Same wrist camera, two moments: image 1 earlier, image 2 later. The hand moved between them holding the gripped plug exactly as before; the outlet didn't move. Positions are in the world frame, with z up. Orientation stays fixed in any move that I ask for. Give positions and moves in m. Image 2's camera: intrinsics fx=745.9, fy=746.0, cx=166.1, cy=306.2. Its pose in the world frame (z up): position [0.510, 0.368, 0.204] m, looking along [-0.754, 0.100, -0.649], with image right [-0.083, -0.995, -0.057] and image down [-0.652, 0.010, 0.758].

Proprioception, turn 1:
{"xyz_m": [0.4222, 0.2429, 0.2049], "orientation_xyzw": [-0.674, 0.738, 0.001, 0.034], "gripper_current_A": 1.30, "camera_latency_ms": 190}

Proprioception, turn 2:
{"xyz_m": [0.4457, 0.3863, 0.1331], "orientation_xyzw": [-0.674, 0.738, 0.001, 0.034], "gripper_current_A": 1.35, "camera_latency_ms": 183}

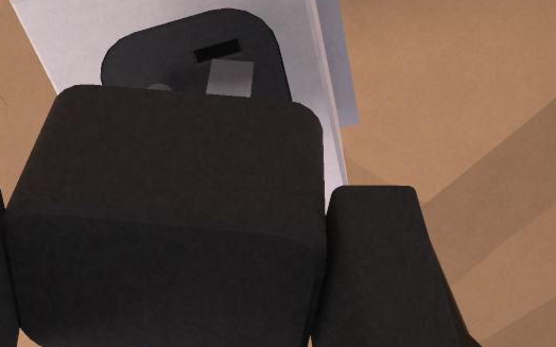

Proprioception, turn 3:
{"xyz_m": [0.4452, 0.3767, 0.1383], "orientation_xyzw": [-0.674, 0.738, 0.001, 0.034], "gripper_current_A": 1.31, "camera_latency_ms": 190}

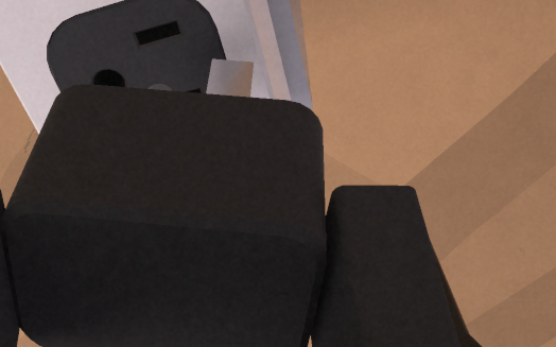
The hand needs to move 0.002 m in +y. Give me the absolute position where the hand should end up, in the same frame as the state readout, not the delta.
[0.4452, 0.3787, 0.1383]
